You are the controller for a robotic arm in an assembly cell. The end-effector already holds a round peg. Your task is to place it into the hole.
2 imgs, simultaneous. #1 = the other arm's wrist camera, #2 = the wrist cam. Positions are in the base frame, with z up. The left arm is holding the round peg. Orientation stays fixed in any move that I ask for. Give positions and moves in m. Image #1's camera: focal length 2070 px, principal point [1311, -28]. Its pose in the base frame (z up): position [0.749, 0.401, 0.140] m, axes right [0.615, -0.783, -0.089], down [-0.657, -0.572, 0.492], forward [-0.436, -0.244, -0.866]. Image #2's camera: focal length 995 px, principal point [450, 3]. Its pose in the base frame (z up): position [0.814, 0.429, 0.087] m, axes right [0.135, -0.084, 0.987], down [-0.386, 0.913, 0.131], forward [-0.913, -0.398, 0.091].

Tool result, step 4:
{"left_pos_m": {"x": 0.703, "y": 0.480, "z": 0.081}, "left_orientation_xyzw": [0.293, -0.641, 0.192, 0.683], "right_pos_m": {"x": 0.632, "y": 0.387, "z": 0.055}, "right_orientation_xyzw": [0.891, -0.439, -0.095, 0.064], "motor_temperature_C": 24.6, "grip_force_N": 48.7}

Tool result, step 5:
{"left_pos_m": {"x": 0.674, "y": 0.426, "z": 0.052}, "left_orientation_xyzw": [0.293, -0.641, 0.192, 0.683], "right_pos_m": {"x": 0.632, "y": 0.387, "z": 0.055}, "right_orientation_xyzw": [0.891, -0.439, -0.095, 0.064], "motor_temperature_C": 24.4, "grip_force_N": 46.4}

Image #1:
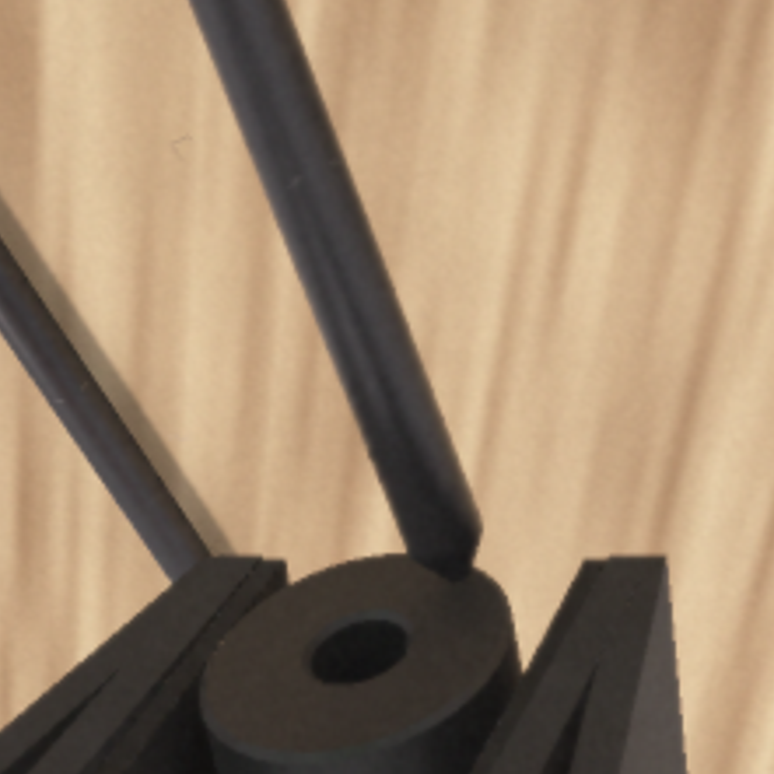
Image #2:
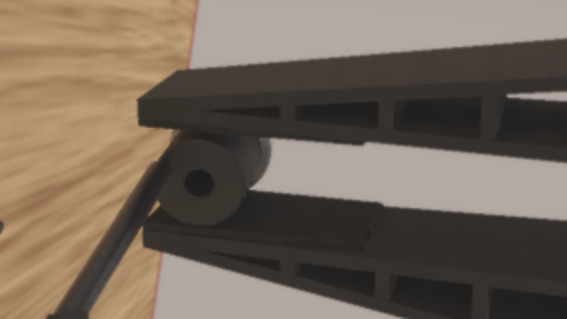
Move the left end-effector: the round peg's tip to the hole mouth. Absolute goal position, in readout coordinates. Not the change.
{"x": 0.672, "y": 0.429, "z": 0.058}
